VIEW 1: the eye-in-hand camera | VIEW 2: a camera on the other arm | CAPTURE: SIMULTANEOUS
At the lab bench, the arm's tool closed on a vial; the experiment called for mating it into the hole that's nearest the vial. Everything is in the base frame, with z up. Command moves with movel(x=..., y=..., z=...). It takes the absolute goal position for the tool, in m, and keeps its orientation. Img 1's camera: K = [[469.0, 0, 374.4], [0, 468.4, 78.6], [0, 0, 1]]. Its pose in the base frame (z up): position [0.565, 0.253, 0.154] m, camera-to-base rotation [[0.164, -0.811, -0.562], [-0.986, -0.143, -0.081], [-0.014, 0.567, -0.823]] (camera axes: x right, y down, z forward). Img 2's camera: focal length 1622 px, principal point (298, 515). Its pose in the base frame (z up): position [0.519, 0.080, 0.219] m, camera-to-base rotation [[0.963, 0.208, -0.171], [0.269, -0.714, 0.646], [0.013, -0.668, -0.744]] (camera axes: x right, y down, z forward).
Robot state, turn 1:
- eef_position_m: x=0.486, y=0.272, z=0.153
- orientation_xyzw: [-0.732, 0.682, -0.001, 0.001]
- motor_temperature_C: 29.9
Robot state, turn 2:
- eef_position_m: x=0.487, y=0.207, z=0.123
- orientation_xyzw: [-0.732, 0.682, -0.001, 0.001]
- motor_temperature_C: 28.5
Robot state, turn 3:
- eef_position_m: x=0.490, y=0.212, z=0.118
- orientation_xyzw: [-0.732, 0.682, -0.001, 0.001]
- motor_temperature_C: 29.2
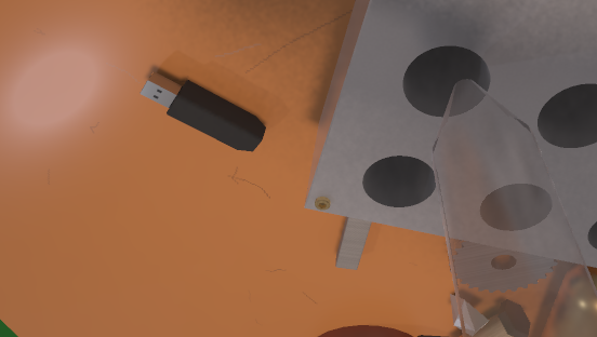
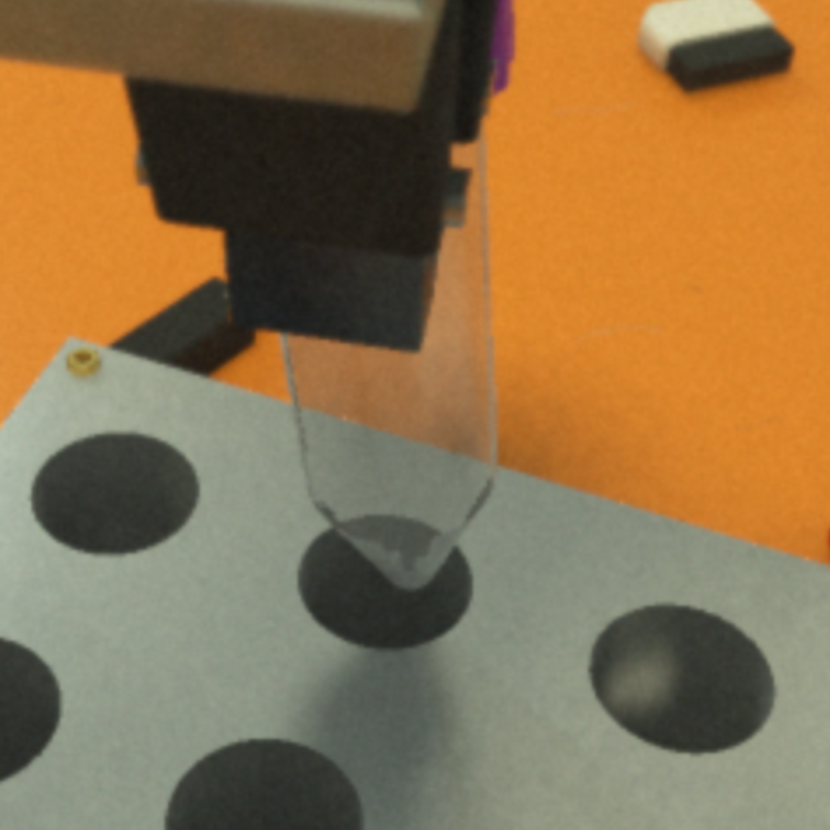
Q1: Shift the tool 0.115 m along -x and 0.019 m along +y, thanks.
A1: movel(x=0.375, y=0.231, z=0.118)
